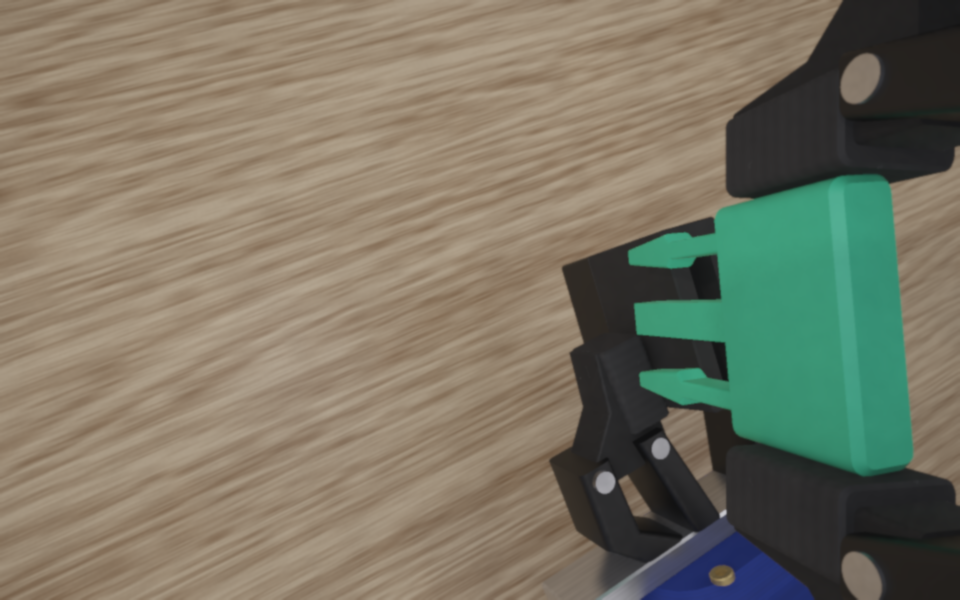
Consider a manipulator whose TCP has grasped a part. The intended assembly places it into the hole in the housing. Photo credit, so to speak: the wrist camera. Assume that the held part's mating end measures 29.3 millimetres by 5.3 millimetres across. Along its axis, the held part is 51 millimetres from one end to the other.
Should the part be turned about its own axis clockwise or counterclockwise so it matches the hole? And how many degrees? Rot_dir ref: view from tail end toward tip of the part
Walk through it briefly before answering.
Across its tip, its midline runs from [640, 249] to [653, 385]
Matched to the hole, that would run from [629, 251] to [664, 383]
So it's rolled about 10° clockwise
So: counterclockwise, 10°
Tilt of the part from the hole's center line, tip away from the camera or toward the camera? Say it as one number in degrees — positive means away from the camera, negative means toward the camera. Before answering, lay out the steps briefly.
Tip at [646, 317]
50 mm back along its center line: [869, 324]
If it were straight, that would be at [901, 282]
The difference has a component of 35.0 px toward the camera
At about 6.51 px/mm, that's 35.0 / 6.51 = 5.4 mm
Its tail end leans asin(5.4 / 50) = 6° that way, so its tip points away from the camera
So: 6
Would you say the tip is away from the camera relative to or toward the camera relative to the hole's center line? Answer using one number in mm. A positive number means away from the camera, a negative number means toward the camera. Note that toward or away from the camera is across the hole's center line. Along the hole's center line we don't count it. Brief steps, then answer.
Tip at [646, 317], hole at [715, 312]
Gap along the axis ≈ 1.5 mm
Pushed straight in, it lands at [642, 318]
Its miss has a component of 72.6 px toward the camera
Scale that way ≈ 4.23 px/mm
Offset = 72.6 / 4.23 = 17.2 mm
So: -17.2
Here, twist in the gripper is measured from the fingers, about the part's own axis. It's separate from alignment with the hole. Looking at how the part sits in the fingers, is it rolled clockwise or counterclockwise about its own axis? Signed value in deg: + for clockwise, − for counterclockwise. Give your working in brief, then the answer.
Across its tip, its midline runs from [640, 249] to [653, 385]
Square in the fingers, that would run from [646, 248] to [647, 386]
So it's rolled about 6° counterclockwise
So: -6
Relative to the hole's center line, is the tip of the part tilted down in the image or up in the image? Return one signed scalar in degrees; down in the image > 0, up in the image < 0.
-5
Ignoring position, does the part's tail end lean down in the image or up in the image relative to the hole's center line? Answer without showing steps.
down
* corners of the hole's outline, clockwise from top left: [682, 245], [705, 238], [747, 378], [724, 387]
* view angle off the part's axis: 28°
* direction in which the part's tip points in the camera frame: [-0.22, 0.00, 0.98]
